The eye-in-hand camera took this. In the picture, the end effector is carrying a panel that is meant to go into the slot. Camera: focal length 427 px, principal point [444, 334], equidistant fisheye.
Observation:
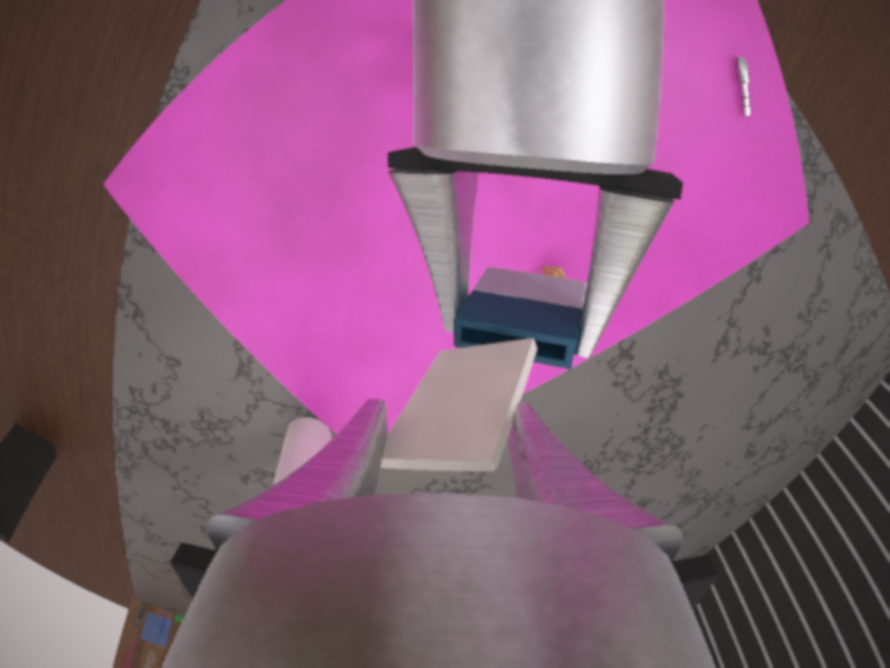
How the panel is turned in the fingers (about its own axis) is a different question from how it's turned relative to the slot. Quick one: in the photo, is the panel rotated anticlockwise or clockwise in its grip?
It's rotated anticlockwise in its grip.
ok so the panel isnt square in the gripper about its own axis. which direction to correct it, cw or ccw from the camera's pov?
cw
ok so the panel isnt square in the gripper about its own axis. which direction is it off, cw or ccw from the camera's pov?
ccw
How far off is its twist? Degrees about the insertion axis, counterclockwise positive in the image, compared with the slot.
+21
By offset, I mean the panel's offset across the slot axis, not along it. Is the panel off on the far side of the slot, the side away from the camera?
Yes
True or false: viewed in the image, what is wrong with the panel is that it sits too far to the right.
False
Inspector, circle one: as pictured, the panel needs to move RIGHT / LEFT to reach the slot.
Right
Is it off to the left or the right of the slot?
left
